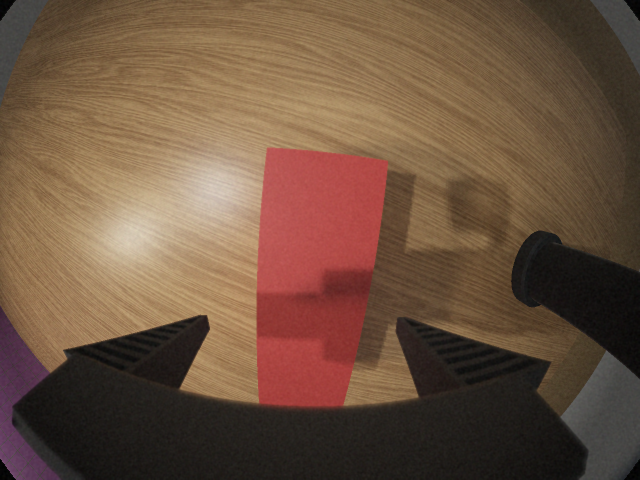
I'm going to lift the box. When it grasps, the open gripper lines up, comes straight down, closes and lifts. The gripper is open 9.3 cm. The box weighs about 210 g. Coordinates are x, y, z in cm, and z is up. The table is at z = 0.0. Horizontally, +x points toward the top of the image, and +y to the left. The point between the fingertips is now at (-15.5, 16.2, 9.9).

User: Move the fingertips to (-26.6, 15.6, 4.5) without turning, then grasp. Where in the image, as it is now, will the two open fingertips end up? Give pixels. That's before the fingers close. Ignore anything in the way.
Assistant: (264, 394) and (367, 394)

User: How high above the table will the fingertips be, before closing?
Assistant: 4.5 cm

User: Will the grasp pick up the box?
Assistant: No.

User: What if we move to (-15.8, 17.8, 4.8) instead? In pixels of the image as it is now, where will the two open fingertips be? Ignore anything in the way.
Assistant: (217, 288) and (350, 290)

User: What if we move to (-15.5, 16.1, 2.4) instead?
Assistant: (249, 274) and (368, 274)
